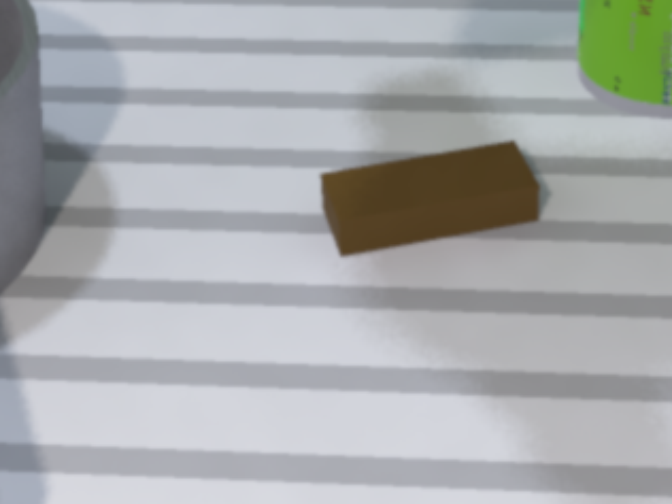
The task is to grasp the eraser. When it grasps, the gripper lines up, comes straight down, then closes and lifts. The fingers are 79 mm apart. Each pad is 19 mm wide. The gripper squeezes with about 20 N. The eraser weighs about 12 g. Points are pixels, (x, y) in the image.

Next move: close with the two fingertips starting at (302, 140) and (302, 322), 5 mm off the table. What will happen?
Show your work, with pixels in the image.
Way in: clear.
The fingers overlap it by 7 mm from their tips.
They meet a corner or a slope.
That's too steep for friction to hold.
Answer: It slips out as the fingers close.
